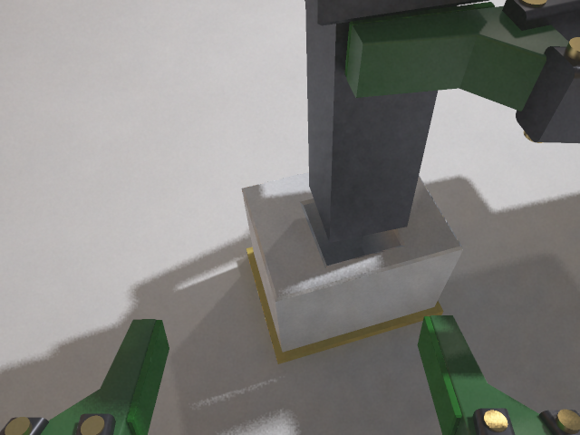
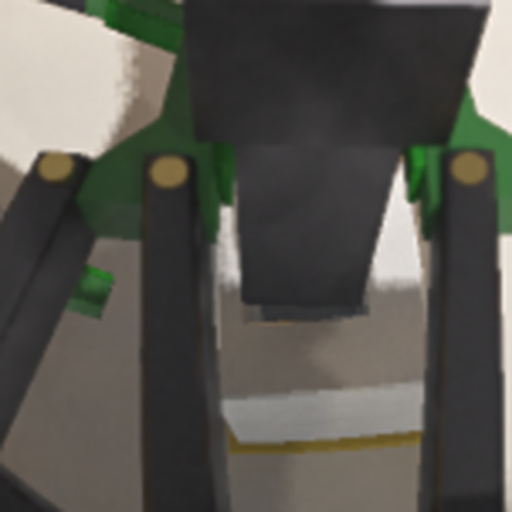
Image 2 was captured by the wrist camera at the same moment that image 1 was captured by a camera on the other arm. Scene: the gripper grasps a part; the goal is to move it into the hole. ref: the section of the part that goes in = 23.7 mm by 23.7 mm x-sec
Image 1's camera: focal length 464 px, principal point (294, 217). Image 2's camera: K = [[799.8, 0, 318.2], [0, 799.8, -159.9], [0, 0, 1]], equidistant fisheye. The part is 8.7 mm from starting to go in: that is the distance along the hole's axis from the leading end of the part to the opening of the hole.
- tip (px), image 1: (356, 205)
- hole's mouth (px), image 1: (350, 222)
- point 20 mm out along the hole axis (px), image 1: (355, 182)
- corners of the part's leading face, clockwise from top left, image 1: (309, 186), (379, 172), (407, 226), (329, 242)
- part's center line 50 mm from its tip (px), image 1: (369, 56)
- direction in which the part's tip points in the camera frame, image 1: [0.04, 0.65, 0.76]
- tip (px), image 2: (301, 255)
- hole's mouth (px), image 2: (303, 268)
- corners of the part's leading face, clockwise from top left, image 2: (246, 205), (356, 208), (360, 306), (241, 304)
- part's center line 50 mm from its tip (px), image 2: (314, 122)
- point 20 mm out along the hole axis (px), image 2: (298, 226)
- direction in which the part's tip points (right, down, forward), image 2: [-0.06, 0.82, 0.57]
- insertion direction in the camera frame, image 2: [0.03, 0.83, 0.56]
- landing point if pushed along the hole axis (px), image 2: (303, 272)
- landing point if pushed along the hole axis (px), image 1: (353, 222)
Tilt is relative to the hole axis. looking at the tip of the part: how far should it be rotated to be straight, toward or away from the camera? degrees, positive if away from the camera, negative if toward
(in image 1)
+5°
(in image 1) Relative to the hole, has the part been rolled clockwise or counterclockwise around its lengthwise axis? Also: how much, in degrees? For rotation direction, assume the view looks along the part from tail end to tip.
clockwise, 3°
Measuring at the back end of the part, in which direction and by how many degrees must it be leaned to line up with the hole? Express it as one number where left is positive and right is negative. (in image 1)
-2°
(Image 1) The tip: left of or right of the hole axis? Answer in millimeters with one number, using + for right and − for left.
+1.0
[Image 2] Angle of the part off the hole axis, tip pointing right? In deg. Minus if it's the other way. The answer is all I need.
-5
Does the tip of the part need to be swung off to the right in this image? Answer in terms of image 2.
Yes.
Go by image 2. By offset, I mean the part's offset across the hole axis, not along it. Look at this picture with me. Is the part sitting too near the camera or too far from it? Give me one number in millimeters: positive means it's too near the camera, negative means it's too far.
+1.1 mm
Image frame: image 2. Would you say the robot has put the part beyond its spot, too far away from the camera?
No
